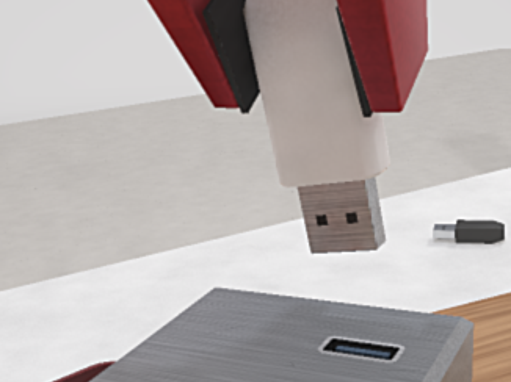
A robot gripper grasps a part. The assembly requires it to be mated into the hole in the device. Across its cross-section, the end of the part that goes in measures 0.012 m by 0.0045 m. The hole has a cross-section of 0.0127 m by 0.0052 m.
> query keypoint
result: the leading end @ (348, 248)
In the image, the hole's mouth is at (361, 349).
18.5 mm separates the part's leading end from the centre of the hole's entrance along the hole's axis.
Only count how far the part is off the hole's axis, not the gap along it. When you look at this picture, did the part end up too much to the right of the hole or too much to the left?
left

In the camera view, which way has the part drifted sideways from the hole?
To the left

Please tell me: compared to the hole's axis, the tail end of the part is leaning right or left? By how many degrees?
Left, 8°

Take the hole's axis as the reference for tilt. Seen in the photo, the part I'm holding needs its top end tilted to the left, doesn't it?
No

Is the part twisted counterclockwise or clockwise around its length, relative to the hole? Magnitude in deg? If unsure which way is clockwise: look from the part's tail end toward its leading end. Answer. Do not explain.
Clockwise, 1°

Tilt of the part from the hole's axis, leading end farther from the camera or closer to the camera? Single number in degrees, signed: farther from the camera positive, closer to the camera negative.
-3
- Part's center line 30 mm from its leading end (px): (313, 62)
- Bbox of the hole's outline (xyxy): [321, 338, 401, 360]
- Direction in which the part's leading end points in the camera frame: [0.20, 0.92, 0.33]
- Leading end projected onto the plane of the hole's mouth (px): (351, 349)
